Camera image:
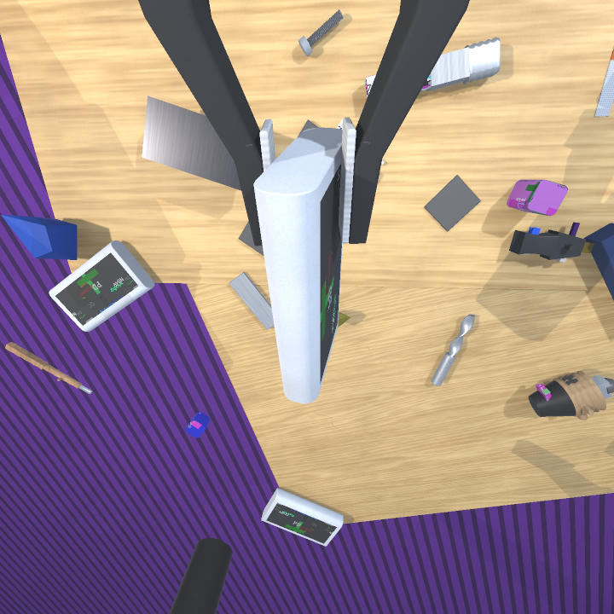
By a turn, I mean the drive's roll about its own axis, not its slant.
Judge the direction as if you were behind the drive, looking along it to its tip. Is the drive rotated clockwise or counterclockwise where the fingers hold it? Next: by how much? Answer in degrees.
Clockwise, 15.6°
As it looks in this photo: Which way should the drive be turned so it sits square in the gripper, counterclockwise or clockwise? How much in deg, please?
Counterclockwise, 15.6°
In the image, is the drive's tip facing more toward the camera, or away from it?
Away
